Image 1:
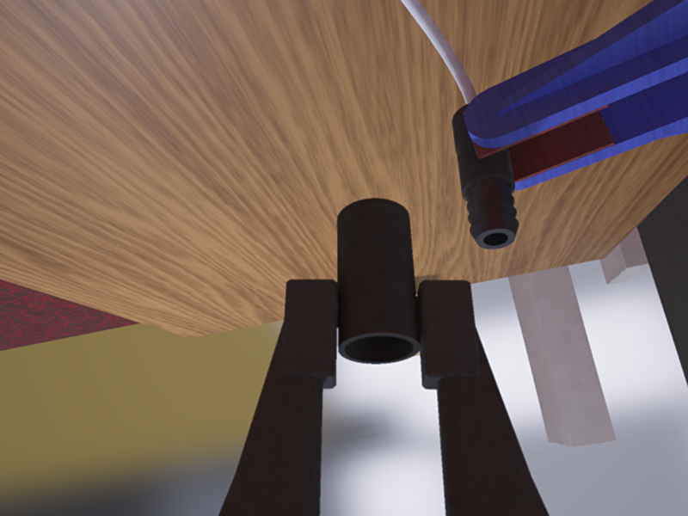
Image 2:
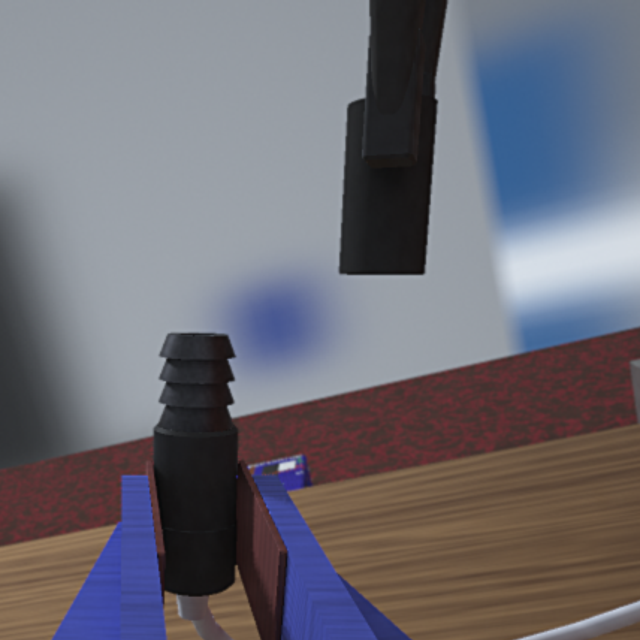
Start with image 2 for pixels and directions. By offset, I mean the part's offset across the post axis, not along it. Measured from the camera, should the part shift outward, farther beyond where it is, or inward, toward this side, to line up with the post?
Inward
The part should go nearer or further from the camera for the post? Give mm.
Nearer, 25.1 mm.
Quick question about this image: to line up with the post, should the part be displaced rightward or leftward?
It should be displaced leftward.
